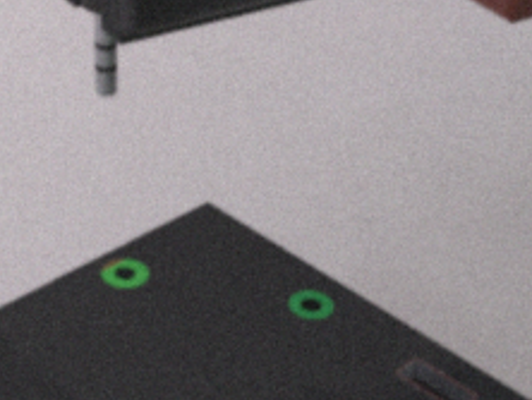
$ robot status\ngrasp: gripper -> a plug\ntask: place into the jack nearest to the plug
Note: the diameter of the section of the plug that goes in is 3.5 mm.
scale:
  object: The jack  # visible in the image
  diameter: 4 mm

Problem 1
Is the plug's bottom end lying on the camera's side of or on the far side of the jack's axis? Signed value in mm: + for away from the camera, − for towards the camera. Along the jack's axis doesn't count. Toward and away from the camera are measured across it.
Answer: -2

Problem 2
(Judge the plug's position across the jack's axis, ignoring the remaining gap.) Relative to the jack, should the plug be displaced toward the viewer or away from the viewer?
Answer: Away from the viewer
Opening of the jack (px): (125, 273)
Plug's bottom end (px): (106, 93)
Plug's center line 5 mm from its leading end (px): (106, 63)
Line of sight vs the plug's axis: 62.2°
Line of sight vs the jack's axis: 53.8°
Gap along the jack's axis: 36 mm
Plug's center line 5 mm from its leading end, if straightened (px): (106, 63)
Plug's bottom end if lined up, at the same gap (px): (126, 89)
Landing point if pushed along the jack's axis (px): (107, 278)
